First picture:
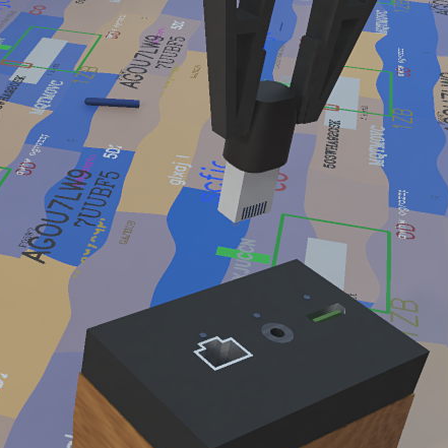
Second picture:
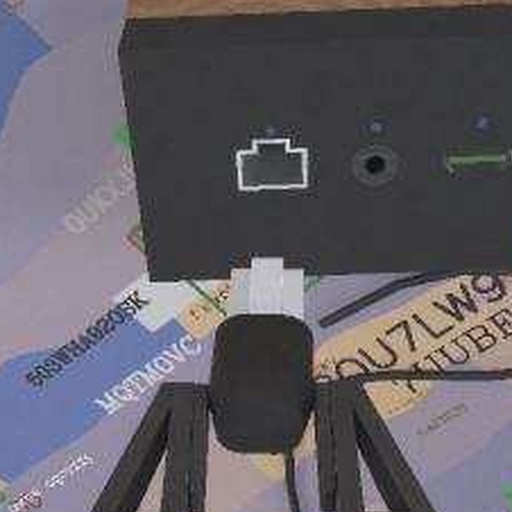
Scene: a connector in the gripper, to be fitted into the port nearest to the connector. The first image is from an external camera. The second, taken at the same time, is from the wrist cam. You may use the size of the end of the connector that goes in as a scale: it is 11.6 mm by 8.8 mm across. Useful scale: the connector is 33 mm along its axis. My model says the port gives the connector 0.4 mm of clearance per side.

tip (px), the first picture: (243, 211)
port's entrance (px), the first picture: (223, 353)
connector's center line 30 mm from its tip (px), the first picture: (266, 102)
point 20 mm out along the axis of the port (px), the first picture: (237, 294)
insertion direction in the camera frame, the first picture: [-0.08, 0.83, 0.56]
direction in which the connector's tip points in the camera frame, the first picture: [-0.05, 0.81, 0.59]
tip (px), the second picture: (267, 284)
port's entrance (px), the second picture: (272, 169)
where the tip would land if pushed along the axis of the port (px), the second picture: (265, 155)
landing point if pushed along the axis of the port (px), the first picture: (212, 348)
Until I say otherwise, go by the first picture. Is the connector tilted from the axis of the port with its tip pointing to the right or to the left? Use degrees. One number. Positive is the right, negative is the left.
+1.3
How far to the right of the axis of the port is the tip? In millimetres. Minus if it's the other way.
-3.2
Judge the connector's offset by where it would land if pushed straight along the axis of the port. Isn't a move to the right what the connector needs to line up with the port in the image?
Yes
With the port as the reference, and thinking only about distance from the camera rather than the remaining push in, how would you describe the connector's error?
Further from the camera than the target
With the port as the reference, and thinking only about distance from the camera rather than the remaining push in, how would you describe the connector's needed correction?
Closer to the camera
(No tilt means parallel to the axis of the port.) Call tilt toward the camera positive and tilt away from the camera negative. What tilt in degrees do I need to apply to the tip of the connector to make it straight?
+2.5°
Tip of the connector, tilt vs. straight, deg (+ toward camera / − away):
-2.5°
